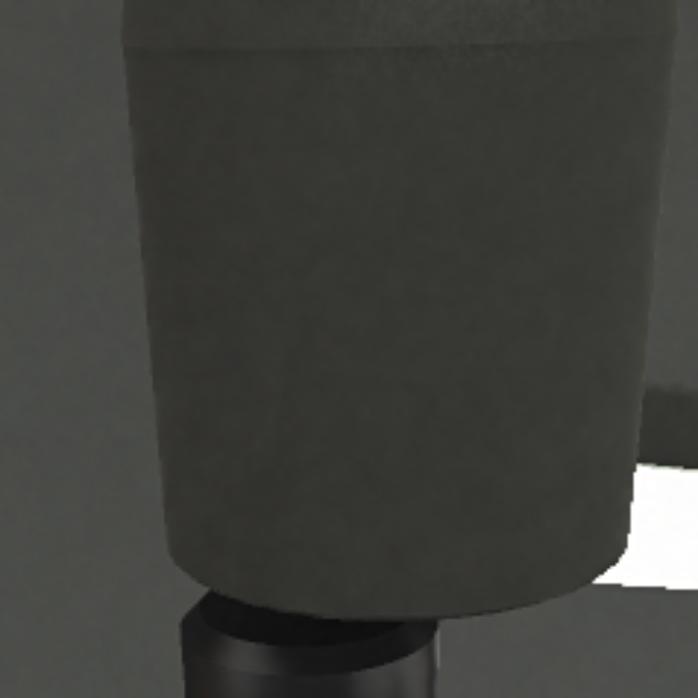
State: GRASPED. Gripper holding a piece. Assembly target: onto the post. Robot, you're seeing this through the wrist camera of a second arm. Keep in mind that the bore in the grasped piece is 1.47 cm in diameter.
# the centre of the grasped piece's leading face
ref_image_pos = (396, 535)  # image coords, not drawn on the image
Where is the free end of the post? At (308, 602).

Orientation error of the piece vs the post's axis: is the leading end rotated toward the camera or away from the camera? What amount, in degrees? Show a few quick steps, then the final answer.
If it were straight, the piece would be seen about 71° from end-on
It's seen about 71° from end-on
Its rear end leans 71 - 71 = 0°
=> 0°
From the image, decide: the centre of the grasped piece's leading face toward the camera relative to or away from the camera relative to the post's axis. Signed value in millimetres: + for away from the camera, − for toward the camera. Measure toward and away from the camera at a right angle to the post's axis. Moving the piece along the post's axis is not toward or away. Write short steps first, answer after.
Leading end at (396, 535), post at (308, 602)
Gap along the axis ≈ 3.7 mm
Pushed straight on, it lands at (395, 605)
Its miss has a component of 4.1 px toward the camera
Scale that way ≈ 7.21 px/mm
Offset = 4.1 / 7.21 = 0.6 mm
=> -0.6
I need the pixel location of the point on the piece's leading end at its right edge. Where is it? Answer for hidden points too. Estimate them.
(625, 531)
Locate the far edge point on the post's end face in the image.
(310, 564)
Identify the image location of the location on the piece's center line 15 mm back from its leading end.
(397, 207)
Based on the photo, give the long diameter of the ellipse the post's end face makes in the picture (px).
219
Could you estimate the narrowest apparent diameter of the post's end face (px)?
82
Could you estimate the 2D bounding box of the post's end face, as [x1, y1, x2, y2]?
[199, 564, 418, 646]
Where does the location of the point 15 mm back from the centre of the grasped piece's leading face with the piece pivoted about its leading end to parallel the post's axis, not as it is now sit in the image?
(397, 207)
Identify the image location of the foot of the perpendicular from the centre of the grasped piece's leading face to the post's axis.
(306, 533)
